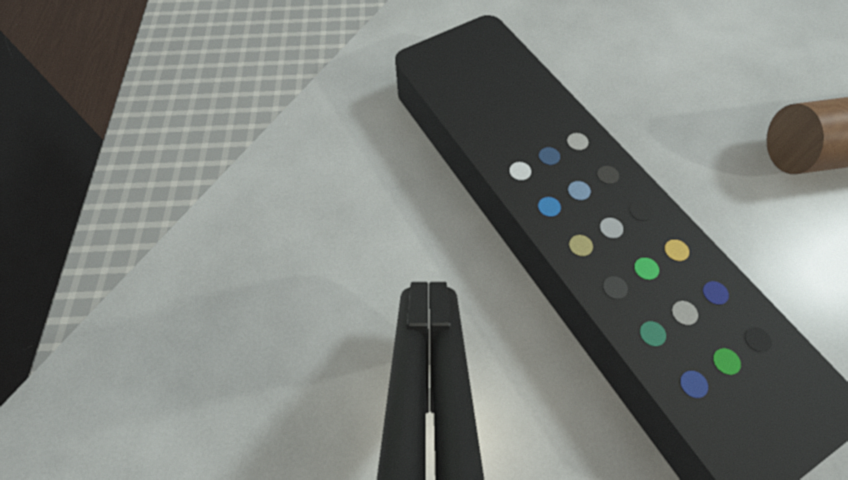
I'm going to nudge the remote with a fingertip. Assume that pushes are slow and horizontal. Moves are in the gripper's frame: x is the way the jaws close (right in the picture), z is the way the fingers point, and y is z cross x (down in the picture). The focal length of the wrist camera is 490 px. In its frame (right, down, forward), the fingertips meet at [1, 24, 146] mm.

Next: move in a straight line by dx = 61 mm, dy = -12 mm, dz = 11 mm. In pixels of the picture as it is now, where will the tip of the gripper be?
[623, 267]

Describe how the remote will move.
It slides, and turns counterclockwise by about 20° (seen from above).

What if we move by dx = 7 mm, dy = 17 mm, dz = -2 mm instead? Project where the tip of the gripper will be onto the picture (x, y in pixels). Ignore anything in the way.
[452, 375]

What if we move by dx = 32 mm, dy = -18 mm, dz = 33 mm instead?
[519, 232]
